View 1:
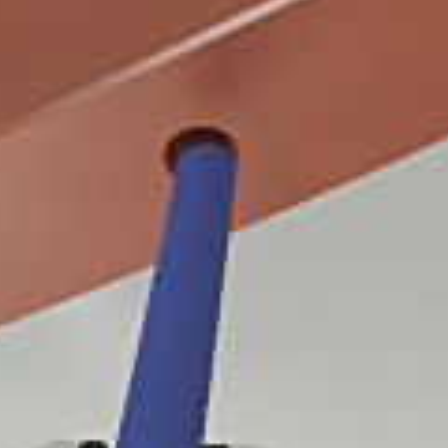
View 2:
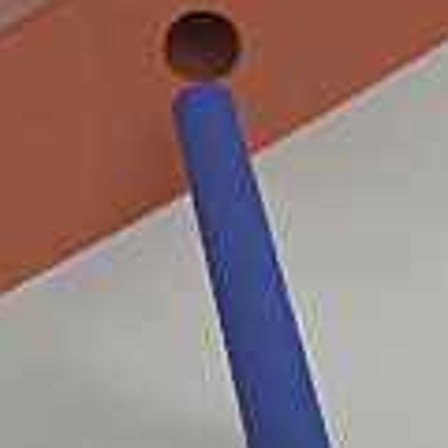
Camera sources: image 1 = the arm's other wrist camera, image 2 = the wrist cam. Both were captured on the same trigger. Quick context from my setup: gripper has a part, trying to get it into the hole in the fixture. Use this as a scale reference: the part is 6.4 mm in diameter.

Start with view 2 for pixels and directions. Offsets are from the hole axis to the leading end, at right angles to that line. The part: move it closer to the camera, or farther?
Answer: Closer

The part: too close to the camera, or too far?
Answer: Too far

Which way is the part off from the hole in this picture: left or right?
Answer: left

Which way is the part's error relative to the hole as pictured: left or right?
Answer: Left

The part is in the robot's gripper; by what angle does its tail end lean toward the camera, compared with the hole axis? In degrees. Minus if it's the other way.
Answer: -17

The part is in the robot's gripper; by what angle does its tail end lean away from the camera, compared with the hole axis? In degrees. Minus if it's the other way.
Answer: +17
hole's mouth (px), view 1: (202, 156)
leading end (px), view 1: (207, 171)
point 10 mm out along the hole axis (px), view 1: (203, 216)
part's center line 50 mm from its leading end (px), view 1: (162, 428)
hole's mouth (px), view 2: (201, 48)
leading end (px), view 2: (203, 106)
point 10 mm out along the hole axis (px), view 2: (209, 79)
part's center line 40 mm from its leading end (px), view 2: (275, 394)
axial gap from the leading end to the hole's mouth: 7.2 mm
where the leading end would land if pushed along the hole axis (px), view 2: (198, 82)
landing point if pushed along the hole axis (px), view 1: (206, 129)

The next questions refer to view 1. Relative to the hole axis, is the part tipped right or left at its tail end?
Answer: left

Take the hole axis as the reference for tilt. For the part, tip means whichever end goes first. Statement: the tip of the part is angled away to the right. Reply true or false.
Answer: true
